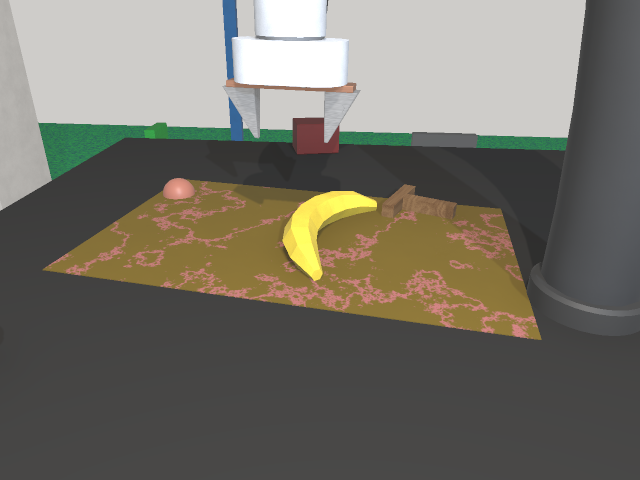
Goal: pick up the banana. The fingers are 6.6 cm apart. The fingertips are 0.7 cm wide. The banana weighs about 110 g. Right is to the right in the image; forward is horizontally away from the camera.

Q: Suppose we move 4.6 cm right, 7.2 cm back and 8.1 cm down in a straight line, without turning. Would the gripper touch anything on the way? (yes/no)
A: yes
